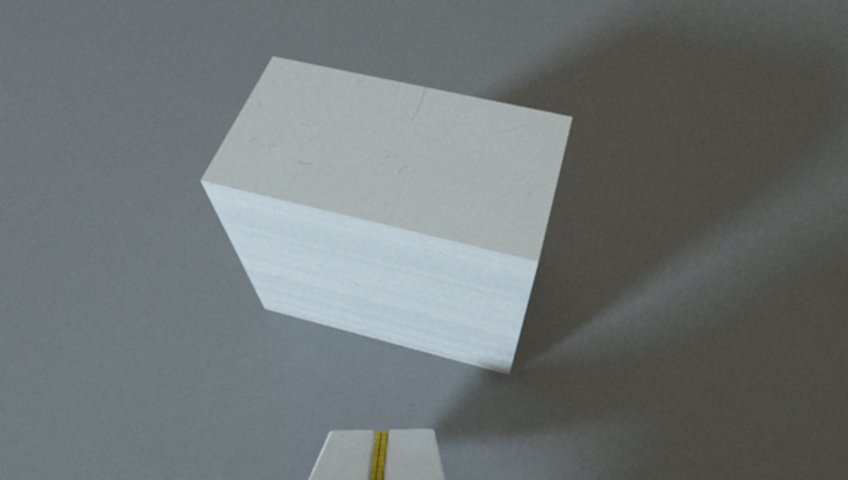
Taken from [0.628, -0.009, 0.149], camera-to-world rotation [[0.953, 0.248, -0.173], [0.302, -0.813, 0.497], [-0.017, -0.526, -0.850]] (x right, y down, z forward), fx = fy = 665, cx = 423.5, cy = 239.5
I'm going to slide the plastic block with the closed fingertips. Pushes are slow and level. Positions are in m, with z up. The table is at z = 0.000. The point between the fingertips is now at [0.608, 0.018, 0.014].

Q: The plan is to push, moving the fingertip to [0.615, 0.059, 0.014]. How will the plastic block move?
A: It slides, and turns counterclockwise by about 25° (seen from above).

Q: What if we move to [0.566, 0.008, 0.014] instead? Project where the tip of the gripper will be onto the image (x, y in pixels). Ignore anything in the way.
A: [169, 443]
